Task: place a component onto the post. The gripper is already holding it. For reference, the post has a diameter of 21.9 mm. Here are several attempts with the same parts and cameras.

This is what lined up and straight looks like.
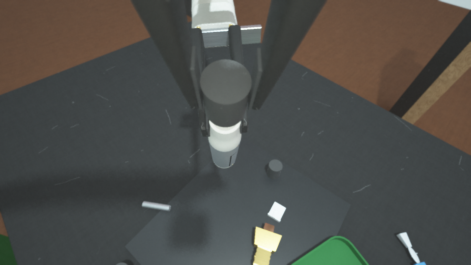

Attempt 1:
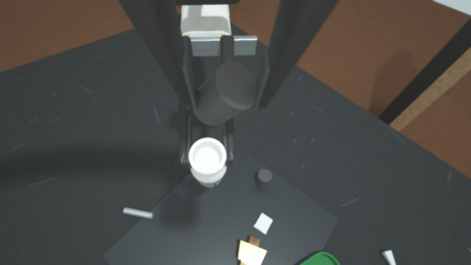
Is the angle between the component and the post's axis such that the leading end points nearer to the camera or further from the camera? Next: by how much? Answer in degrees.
further, 2°
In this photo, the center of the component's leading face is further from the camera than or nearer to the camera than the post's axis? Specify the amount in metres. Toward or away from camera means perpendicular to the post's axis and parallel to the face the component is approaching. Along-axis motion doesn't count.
further, 0.0290 m
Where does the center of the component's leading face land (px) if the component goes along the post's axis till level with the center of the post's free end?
[210, 110]
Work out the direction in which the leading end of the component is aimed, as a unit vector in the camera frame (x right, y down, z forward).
[-0.52, 0.23, 0.82]
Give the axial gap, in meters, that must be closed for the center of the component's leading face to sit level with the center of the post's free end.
Hard to tell from nearly end-on: about 0.0000 to 0.0090 m. A side view would settle it.

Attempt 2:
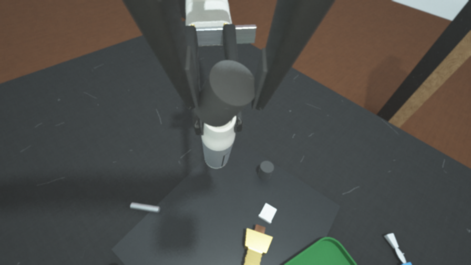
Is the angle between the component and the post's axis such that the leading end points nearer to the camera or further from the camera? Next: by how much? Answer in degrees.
0°
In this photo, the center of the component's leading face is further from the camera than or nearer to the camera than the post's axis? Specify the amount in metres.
nearer, 0.0004 m
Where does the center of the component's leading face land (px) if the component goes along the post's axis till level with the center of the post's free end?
[214, 116]
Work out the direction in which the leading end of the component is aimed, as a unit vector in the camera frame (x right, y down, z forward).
[-0.39, 0.30, 0.87]
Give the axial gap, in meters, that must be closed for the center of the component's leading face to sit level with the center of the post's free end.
0.0134 m
